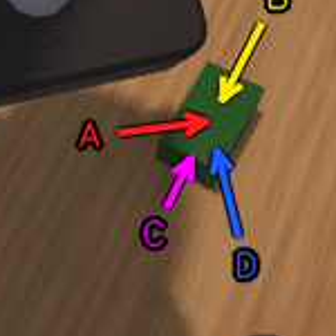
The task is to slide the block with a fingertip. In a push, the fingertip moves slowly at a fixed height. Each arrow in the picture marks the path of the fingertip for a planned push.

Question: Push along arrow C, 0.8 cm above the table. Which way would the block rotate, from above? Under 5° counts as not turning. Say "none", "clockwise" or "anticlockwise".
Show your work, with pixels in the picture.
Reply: The push goes from (167, 206) to (191, 159).
In the picture, it goes mostly up.
The center of mass is at (210, 123).
The push's line passes through the center of mass.
Pushing up, through the center of mass, slides it with almost no turn.
Answer: none
